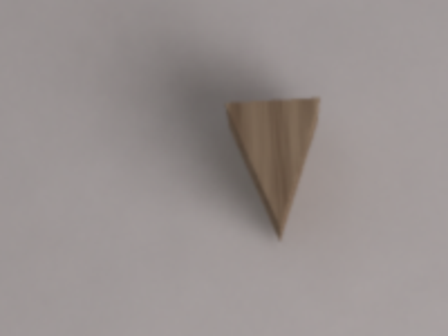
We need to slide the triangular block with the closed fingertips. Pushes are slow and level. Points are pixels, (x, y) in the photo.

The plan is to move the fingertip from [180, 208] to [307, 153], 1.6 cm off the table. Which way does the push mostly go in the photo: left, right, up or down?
right

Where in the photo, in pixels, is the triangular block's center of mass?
[275, 153]

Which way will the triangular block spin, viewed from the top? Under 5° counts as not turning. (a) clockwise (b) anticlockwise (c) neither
b
